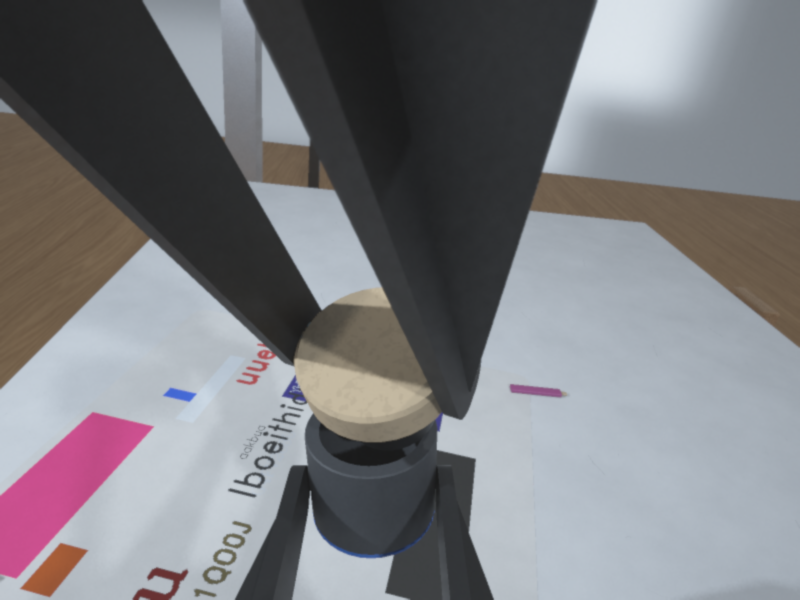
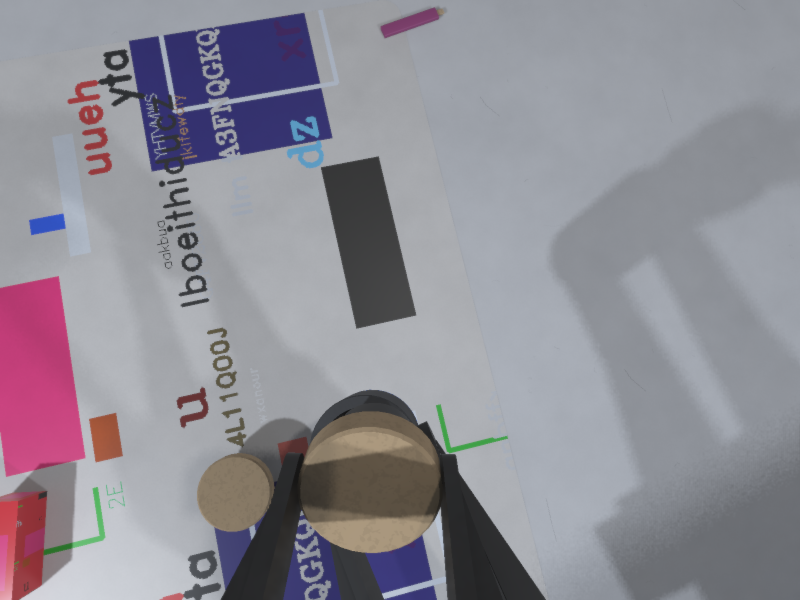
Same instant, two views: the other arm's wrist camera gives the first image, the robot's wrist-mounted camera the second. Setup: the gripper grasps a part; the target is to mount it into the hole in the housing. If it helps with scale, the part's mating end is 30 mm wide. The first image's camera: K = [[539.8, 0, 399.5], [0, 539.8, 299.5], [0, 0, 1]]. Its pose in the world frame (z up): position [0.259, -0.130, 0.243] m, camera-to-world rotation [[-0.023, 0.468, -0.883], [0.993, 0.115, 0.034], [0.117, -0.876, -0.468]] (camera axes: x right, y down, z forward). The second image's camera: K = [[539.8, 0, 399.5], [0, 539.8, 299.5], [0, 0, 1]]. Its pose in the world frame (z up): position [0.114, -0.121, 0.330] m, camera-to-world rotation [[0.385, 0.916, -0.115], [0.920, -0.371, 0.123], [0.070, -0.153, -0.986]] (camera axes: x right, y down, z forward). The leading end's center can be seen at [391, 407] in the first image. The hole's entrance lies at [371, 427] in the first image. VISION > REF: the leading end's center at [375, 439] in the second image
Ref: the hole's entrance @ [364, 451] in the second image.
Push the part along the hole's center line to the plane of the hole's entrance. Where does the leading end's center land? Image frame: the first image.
[391, 421]
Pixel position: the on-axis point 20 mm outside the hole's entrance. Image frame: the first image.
[369, 371]
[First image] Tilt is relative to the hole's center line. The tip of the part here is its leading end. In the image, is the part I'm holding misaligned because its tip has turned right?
Yes
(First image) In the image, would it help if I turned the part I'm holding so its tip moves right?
No
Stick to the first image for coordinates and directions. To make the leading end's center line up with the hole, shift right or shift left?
left
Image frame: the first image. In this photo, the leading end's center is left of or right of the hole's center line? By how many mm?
right, 6 mm
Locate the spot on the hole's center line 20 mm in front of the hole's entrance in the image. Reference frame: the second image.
[357, 462]
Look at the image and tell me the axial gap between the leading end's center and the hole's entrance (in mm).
5 mm
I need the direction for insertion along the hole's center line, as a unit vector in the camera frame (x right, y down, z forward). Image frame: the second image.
[0.04, 0.11, 0.99]
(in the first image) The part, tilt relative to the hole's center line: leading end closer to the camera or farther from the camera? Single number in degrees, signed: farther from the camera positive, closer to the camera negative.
+21
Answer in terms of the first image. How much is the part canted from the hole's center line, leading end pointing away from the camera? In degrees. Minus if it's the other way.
+21
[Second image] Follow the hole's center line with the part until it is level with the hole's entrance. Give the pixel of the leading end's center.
[376, 436]
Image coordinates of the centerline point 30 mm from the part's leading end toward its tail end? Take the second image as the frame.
[370, 493]
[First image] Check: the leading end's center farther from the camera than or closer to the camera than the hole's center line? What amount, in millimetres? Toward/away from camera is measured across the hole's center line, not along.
farther, 3 mm
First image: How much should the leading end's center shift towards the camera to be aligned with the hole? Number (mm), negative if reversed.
+3
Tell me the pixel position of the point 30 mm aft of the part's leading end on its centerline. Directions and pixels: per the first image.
[375, 347]
